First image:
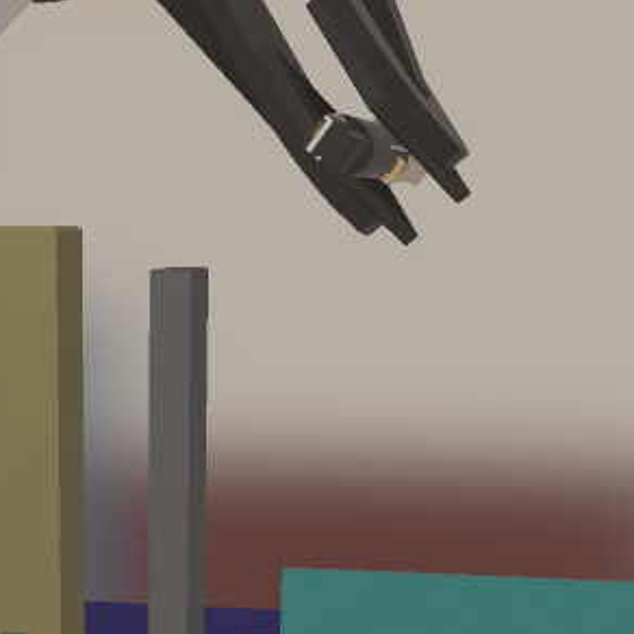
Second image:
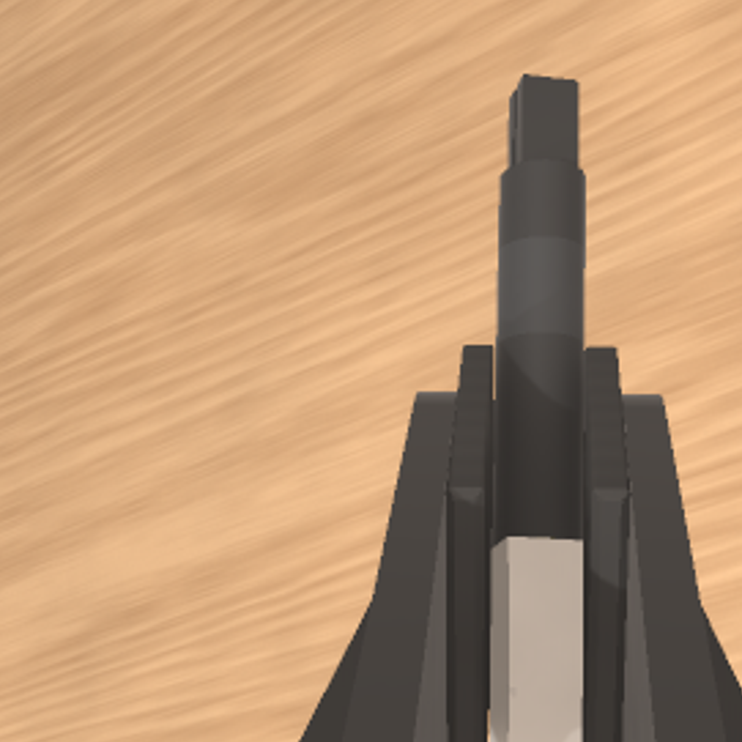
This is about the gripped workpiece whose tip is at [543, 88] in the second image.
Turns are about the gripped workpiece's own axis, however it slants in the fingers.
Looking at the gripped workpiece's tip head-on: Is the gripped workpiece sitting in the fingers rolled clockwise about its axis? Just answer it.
No

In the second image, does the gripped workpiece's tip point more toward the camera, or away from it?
Away
